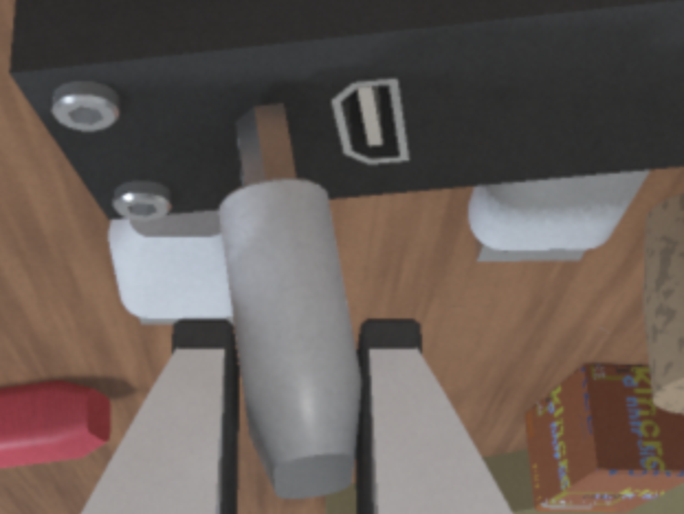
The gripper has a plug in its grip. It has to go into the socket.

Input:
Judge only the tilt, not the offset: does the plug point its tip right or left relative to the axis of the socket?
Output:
left

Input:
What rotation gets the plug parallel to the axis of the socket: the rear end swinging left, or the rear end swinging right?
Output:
left

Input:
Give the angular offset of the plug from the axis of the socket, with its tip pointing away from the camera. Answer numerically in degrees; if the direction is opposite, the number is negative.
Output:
2

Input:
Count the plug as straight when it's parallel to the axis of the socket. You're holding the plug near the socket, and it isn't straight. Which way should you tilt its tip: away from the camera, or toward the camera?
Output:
toward

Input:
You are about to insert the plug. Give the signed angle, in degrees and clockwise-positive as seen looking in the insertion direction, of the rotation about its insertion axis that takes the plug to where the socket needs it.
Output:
-9°

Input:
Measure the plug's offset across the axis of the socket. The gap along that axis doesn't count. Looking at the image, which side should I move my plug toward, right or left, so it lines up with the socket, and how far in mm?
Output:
Right, 11 mm

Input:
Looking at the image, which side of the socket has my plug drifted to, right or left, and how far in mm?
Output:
Left, 11 mm

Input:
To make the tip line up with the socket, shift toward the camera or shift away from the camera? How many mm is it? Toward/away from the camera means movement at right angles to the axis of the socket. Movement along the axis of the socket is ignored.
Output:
away, 2 mm
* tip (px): (260,143)
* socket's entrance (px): (370,124)
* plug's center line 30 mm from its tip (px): (308,441)
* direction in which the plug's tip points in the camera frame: [-0.15, -0.89, 0.44]
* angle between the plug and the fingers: 9°
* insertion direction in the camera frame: [-0.03, -0.91, 0.41]
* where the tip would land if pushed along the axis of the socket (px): (260,119)
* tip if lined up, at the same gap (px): (372,149)
